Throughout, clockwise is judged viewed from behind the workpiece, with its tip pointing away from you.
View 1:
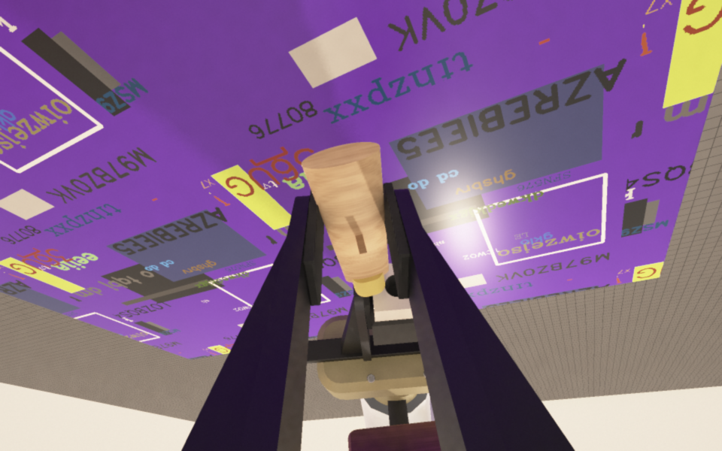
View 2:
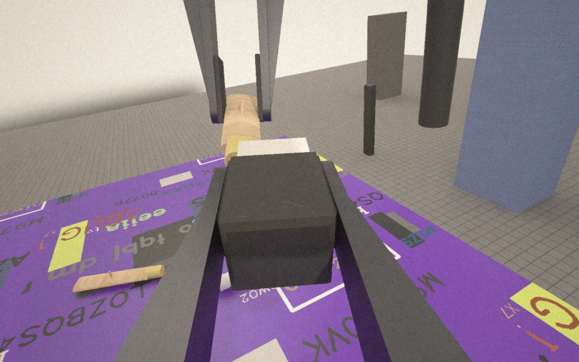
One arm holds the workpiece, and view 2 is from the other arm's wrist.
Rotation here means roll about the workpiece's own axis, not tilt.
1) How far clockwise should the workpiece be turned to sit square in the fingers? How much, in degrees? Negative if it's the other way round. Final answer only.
8
